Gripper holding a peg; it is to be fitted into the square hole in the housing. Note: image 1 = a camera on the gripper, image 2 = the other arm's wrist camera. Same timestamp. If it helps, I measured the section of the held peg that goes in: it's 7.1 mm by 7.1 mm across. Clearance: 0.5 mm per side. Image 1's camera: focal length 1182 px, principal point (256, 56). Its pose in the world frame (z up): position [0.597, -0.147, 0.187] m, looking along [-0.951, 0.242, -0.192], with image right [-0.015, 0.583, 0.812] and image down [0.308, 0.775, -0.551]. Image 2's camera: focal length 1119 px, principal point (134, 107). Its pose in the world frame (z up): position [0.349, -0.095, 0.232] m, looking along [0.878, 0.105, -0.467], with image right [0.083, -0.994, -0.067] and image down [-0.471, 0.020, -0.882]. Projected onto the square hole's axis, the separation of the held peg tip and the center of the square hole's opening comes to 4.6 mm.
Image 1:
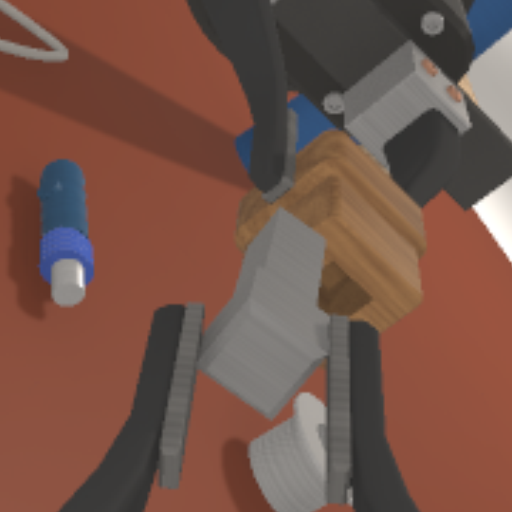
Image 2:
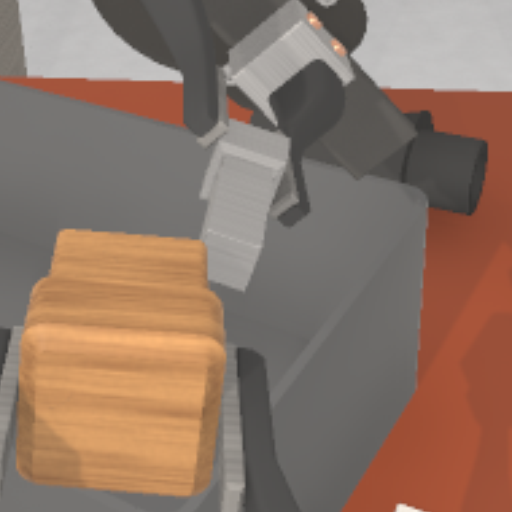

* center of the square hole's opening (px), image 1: (330, 296)
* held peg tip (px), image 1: (286, 243)
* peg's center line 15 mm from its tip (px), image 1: (274, 298)
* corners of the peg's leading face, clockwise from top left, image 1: (280, 205), (326, 238), (292, 279), (247, 247)
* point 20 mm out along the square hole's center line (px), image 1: (331, 396)
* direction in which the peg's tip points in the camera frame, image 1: [0.12, -0.26, 0.96]
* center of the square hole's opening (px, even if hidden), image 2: (127, 296)
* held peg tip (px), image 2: (226, 261)
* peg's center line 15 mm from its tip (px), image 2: (238, 201)
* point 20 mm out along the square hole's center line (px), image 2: (134, 217)
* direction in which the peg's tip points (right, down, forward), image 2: [-0.18, 0.42, -0.89]
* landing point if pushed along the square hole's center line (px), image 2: (227, 281)
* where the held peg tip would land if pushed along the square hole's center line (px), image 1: (287, 223)
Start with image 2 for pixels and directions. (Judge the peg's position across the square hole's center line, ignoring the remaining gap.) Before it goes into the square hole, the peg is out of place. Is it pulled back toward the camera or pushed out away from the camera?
Pulled back
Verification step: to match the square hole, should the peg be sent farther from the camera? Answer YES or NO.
YES
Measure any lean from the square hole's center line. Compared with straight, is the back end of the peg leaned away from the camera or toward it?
Toward the camera
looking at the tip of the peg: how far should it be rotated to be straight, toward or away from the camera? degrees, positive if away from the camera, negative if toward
-2°
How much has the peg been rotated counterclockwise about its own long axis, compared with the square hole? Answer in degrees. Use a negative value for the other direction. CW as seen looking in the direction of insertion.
11
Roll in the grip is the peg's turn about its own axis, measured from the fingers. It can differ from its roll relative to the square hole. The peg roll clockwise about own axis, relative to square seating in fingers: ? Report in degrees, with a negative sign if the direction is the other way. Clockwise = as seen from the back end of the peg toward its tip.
32
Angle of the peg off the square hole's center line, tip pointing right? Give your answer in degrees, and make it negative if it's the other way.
-8
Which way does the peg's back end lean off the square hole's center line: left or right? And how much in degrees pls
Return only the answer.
8° right
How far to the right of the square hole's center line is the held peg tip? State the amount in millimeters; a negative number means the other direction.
12.1
